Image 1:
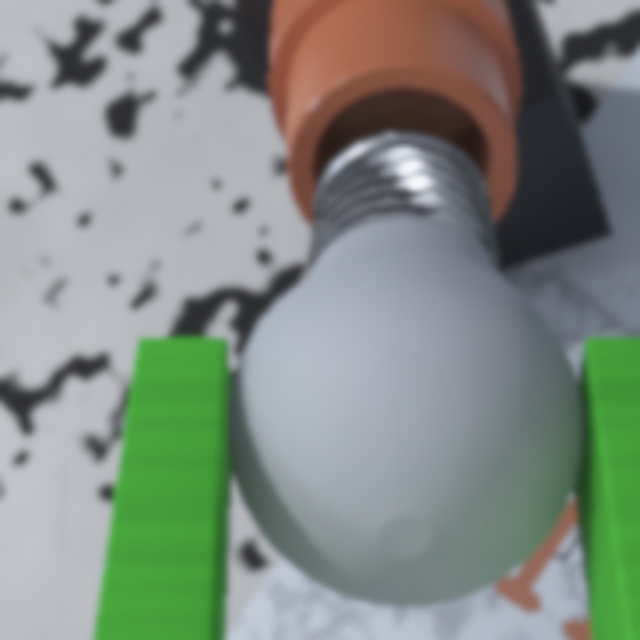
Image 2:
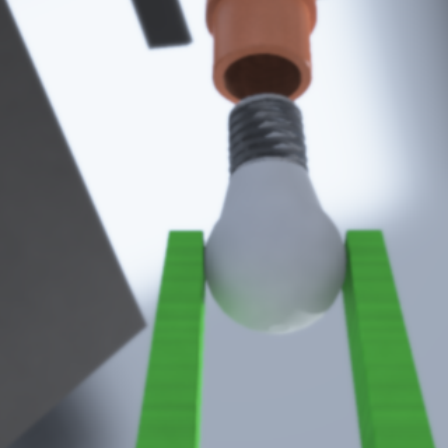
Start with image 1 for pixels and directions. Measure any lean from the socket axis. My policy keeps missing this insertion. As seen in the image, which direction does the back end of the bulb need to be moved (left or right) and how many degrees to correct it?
Right, 2 degrees

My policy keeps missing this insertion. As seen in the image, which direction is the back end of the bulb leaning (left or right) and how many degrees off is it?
Left, 2 degrees

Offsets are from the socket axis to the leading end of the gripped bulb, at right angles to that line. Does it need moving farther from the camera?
Yes.

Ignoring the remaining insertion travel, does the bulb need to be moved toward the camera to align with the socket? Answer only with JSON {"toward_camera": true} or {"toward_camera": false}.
{"toward_camera": false}
